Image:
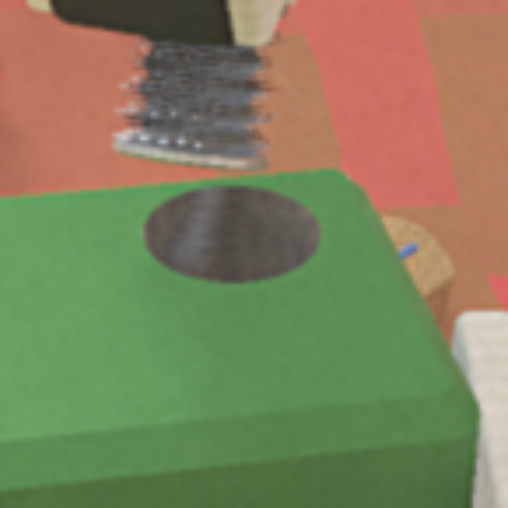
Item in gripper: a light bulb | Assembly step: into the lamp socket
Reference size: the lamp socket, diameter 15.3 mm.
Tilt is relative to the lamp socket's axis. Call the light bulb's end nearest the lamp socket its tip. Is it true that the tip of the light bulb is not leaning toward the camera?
No
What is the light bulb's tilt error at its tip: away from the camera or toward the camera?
The tip is off by 25° toward the camera.
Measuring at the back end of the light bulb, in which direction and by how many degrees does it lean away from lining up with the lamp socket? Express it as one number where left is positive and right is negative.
-7°
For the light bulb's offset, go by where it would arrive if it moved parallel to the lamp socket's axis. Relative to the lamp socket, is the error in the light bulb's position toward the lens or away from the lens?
Away from the lens
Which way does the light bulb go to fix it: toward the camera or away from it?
Toward the camera, 1.2 mm.
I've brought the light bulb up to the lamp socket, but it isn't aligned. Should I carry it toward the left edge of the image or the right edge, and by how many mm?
The right edge, 3.4 mm
